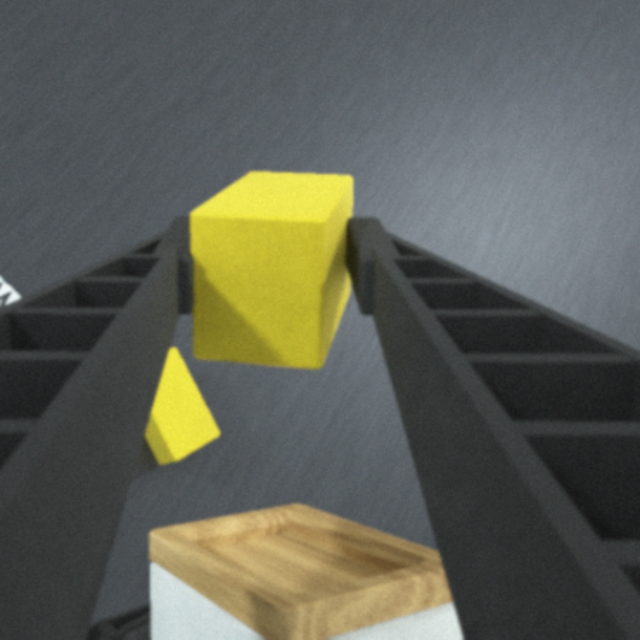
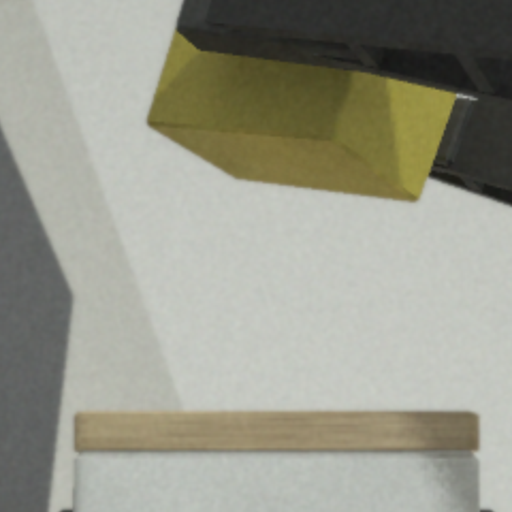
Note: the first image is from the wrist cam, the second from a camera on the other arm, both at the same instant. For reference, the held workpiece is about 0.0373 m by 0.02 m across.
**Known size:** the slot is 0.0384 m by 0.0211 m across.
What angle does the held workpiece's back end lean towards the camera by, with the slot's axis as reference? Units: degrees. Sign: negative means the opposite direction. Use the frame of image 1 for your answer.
20
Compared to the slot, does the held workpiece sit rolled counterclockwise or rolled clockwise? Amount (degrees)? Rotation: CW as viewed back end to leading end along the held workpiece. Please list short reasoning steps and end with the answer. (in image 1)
Across its leading end, its midline runs from [227, 318] to [335, 326]
Matched to the slot, that would run from [231, 332] to [326, 313]
So it's rolled about 42° clockwise
Final answer: Clockwise, 42°
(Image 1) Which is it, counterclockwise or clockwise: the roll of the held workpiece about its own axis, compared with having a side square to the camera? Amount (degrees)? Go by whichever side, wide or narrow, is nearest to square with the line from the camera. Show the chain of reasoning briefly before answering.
Across its leading end, its midline runs from [227, 318] to [335, 326]
Square to the camera, that would run from [225, 322] to [335, 323]
So it's rolled about 11° clockwise
Final answer: Clockwise, 11°
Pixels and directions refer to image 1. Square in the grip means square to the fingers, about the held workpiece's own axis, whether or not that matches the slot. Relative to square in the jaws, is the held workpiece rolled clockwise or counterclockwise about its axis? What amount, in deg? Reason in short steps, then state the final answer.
Across its leading end, its midline runs from [227, 318] to [335, 326]
Square in the fingers, that would run from [225, 322] to [335, 322]
So it's rolled about 12° clockwise
Final answer: Clockwise, 12°
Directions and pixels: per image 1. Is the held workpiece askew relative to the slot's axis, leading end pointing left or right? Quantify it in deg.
Left, 3°
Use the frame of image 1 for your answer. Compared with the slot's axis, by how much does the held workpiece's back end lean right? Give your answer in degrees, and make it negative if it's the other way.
3
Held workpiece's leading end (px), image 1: [280, 322]
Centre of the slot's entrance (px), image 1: [291, 544]
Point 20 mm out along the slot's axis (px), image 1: [286, 420]
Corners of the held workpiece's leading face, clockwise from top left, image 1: [251, 287], [347, 293], [319, 370], [195, 359]
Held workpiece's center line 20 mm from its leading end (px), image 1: [281, 209]
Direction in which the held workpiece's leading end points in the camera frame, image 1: [0.00, 0.98, 0.22]
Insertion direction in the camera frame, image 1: [0.05, 0.99, -0.14]
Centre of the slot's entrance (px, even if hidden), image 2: [276, 426]
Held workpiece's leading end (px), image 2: [276, 163]
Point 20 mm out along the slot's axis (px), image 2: [276, 282]
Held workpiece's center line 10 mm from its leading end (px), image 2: [300, 91]
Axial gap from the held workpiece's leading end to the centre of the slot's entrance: 36.5 mm
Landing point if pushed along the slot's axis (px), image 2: [276, 426]
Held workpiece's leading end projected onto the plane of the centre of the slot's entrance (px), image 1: [290, 544]
